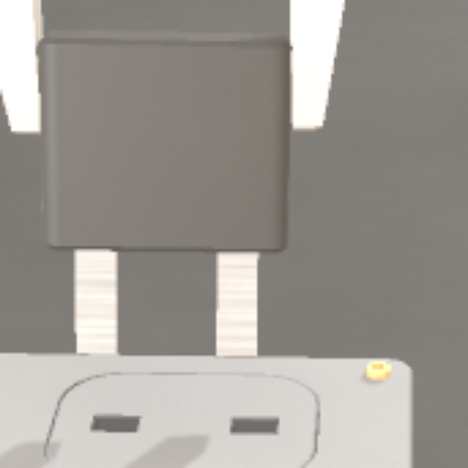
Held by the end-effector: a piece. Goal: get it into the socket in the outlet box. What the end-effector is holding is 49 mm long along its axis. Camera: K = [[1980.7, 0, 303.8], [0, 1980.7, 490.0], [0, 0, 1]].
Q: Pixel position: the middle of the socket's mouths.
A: (184, 424)

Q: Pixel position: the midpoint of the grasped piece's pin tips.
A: (167, 354)

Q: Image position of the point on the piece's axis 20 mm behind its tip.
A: (167, 229)

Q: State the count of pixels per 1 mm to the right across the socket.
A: 6.4

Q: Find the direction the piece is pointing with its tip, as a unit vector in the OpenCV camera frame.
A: [-0.02, 0.96, 0.29]

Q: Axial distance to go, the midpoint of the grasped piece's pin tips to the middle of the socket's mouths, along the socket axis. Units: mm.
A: 8.9 mm

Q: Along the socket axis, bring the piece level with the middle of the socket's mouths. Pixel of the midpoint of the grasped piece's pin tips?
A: (169, 403)

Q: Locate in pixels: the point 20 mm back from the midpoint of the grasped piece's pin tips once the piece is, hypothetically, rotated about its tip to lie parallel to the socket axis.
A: (161, 239)

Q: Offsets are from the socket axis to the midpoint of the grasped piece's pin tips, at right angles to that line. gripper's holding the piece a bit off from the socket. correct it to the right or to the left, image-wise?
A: to the right

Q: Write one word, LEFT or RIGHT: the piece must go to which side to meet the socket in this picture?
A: RIGHT

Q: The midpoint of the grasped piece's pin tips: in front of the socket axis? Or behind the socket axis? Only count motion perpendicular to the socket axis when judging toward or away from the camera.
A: behind

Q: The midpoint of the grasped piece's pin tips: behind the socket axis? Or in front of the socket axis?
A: behind

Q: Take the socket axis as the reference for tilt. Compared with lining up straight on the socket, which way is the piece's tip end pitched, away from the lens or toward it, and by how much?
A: Toward the lens, 15°

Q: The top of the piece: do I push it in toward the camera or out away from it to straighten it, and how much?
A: In toward the camera, 15 degrees
